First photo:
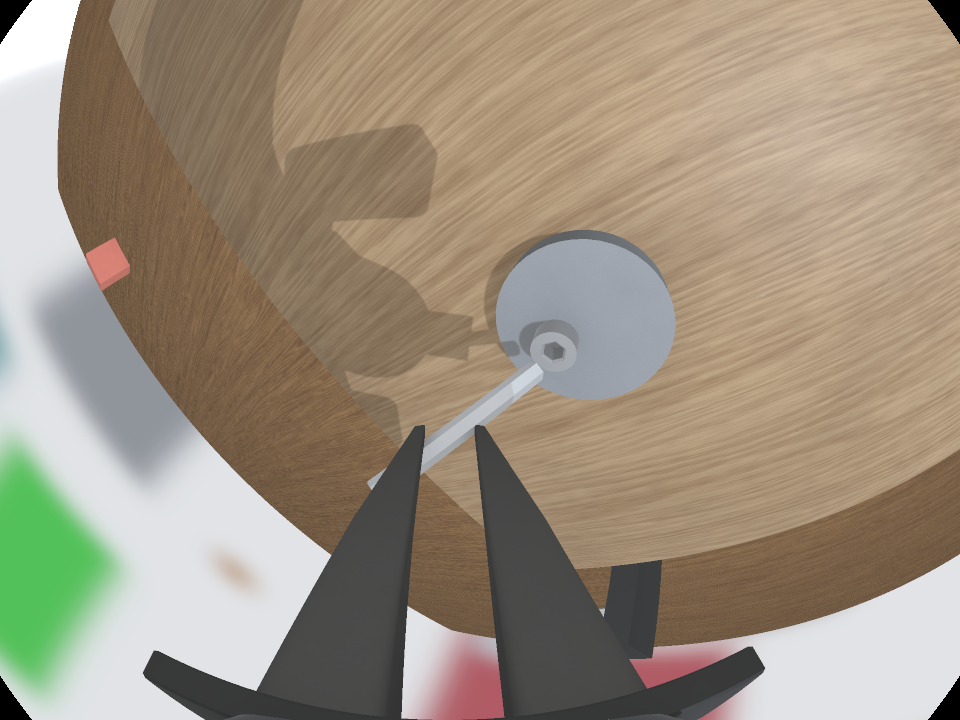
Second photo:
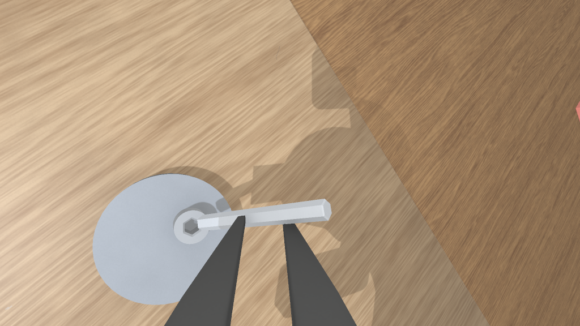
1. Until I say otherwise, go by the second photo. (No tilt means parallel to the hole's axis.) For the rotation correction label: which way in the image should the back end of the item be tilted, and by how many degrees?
Left, 30°

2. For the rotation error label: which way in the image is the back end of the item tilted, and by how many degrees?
Right, 30°

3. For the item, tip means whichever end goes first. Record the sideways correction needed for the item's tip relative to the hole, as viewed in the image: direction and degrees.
Right, 30°

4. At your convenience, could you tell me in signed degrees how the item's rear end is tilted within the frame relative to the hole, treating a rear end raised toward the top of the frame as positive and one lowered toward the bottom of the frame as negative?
+11°

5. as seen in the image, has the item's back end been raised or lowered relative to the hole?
it's been raised.

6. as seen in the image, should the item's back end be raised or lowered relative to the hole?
it should be lowered.

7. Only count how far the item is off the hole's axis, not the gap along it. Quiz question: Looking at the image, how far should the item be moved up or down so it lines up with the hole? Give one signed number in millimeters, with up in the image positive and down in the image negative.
-3.9 mm

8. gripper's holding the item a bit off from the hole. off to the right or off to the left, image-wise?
to the right

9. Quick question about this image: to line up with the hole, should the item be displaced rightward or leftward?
It should be displaced leftward.
